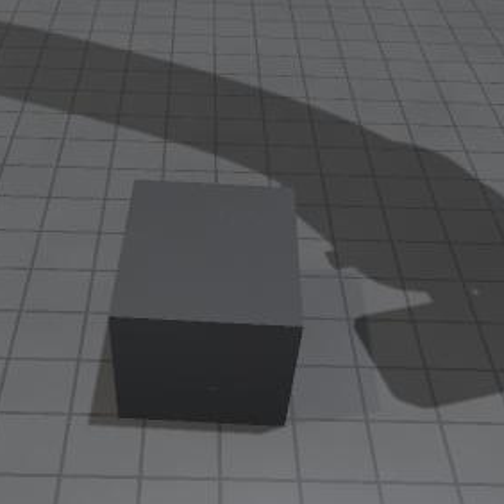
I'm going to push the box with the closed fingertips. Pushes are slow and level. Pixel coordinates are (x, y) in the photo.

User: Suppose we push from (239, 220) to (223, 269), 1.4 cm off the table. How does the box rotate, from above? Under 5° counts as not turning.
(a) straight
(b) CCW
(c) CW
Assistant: a
